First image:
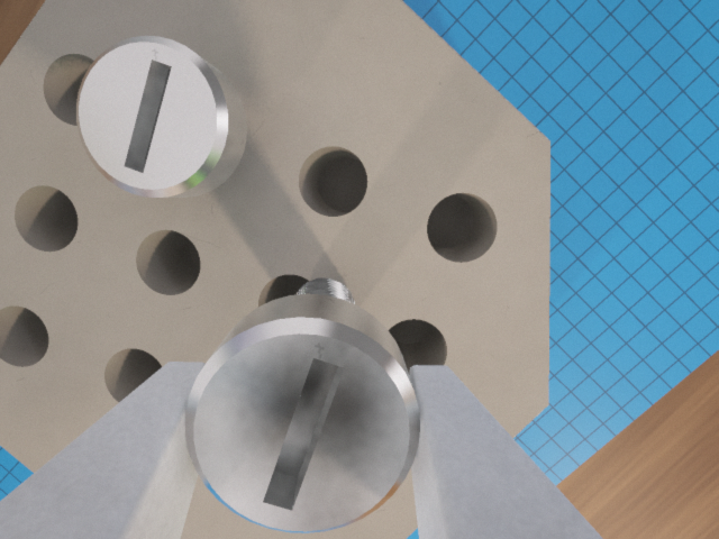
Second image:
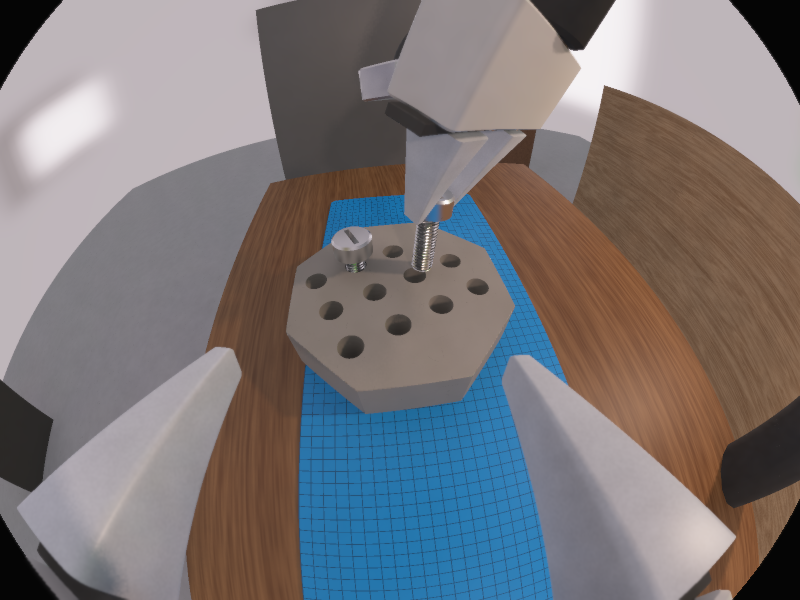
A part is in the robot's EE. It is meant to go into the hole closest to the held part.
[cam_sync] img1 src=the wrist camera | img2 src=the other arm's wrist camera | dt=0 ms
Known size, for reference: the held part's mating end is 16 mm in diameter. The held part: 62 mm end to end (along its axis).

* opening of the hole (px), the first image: [290, 307]
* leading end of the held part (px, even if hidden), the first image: [323, 307]
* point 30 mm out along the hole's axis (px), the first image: [259, 341]
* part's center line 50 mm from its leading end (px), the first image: [309, 394]
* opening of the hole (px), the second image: [414, 275]
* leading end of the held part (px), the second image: [421, 266]
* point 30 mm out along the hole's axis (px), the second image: [415, 243]
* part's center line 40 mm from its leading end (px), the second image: [428, 221]
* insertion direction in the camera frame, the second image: [0.02, 0.66, 0.75]
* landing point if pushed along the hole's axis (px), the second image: [421, 268]
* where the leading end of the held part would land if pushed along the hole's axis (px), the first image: [325, 304]
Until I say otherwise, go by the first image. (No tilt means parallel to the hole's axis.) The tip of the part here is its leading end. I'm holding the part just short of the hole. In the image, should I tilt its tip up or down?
Down
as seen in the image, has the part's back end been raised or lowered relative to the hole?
it's been lowered.
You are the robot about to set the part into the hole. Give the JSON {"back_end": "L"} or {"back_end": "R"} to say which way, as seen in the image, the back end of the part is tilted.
{"back_end": "R"}
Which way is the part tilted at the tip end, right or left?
Left
